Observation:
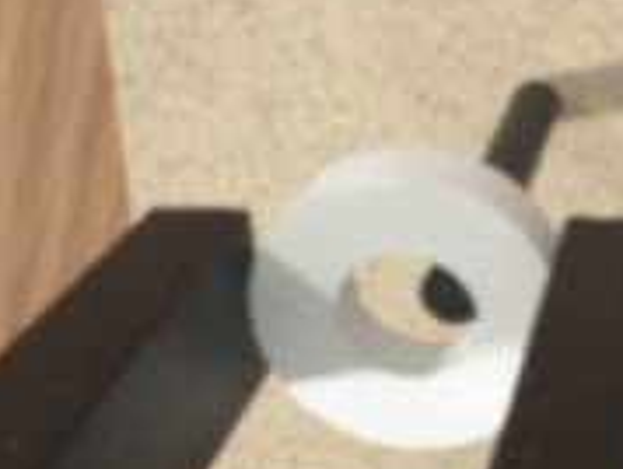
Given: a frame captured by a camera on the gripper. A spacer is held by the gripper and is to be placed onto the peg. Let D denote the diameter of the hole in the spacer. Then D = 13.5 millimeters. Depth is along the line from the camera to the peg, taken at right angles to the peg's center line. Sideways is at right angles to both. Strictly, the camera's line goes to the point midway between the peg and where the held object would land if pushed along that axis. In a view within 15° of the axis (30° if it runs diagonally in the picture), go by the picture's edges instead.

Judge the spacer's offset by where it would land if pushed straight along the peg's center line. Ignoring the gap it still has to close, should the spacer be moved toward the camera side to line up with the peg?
No

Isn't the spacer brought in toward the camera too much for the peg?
Yes

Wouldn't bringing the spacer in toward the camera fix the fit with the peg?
No

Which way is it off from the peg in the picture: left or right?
Left
